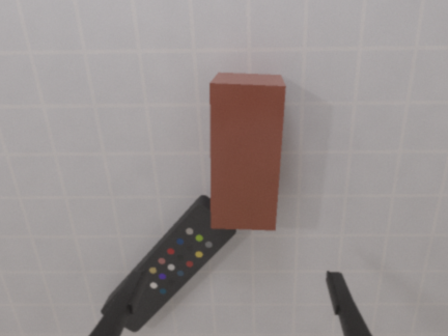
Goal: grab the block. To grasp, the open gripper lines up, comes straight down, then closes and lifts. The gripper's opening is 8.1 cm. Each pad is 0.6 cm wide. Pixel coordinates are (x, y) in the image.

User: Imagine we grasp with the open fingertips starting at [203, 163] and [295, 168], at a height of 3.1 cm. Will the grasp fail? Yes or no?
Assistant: No
